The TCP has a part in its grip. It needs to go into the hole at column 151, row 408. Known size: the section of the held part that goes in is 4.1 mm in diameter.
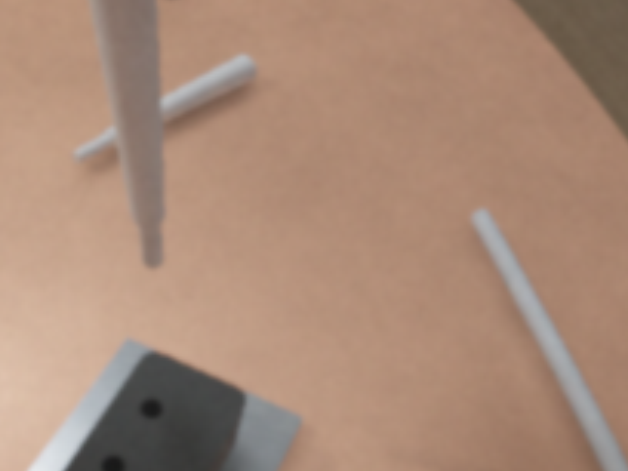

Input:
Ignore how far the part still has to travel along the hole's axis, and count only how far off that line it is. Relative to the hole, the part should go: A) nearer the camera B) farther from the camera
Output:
A
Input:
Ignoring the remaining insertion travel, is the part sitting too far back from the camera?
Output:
Yes.
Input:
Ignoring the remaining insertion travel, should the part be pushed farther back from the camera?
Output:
No.
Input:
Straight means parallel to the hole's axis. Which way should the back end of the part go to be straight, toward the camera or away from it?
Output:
Away from the camera, by 11°.
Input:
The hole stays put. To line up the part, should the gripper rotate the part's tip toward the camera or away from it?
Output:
Rotate the tip 11° toward the camera.
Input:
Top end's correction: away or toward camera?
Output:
away
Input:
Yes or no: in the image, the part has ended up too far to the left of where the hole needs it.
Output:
Yes
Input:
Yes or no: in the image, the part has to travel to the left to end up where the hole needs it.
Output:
No
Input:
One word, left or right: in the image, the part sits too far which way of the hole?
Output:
left
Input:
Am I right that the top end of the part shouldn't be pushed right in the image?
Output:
No
